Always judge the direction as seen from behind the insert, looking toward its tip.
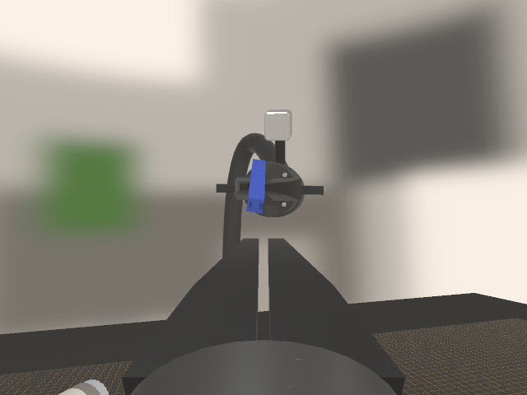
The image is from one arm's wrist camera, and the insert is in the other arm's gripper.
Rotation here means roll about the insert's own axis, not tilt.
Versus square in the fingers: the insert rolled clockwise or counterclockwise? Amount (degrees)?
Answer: counterclockwise, 12 degrees
